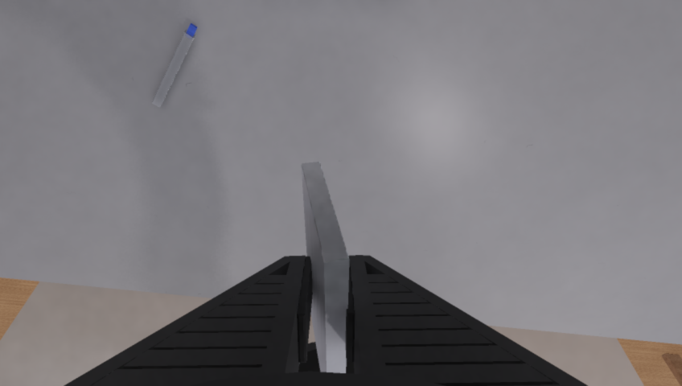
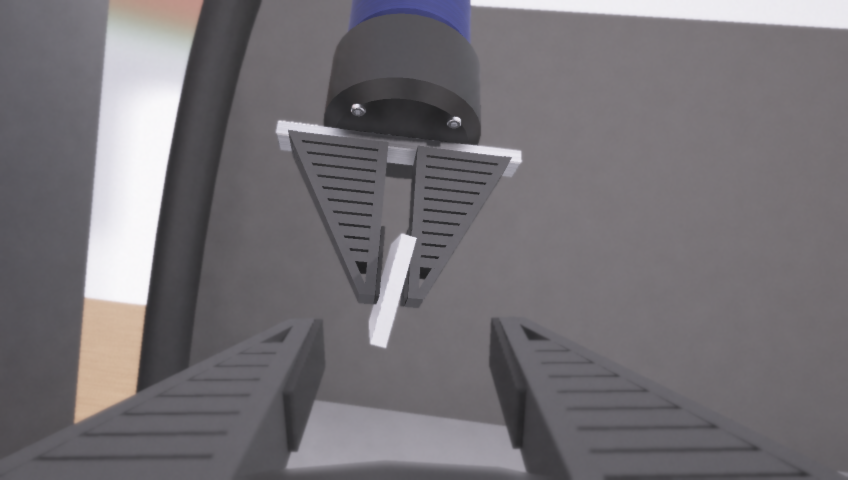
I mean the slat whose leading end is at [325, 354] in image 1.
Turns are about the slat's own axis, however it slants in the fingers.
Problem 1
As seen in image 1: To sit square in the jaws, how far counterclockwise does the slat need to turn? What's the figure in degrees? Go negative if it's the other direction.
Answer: -10.5
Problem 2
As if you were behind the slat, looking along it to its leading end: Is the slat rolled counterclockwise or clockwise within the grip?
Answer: counterclockwise
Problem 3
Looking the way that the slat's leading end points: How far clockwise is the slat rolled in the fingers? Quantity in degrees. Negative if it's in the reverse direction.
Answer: -10.5
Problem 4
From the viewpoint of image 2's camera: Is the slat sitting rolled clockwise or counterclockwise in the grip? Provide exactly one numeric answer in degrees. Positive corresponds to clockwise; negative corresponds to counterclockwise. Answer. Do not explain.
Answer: +10.5
